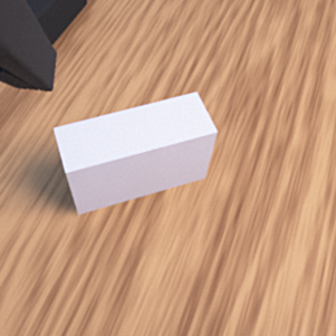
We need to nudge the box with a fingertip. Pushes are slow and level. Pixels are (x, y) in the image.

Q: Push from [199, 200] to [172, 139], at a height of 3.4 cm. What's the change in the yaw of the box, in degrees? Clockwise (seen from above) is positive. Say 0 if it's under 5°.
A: -27

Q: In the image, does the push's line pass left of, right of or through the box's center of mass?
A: Right of it

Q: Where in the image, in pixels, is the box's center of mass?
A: [135, 155]

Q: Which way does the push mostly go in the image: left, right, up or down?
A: up
